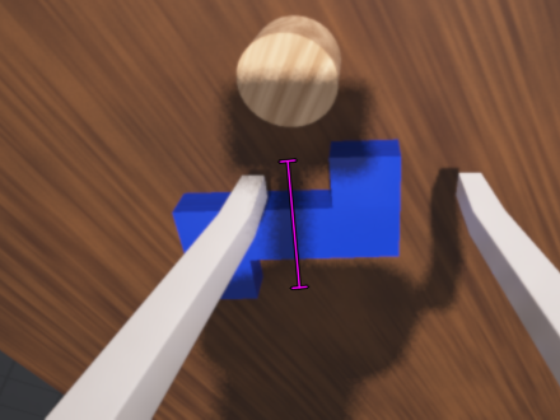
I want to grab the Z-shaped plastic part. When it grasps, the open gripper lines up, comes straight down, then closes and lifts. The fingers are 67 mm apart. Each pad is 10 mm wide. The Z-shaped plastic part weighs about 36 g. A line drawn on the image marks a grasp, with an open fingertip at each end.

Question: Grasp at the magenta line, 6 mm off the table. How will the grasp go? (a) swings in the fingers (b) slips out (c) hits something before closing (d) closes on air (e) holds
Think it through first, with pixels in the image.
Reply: Open fingertips: [299, 287] and [287, 161]
Way in: clear.
The fingers overlap it by 5 mm from their tips.
Width at the pads: 25 mm
Once gripped, the pads press on it head-on.
Weight: about 36 g
Center of mass: [291, 224], 1 mm horizontally from the middle of where it's gripped
The pads can hold that.
Answer: e
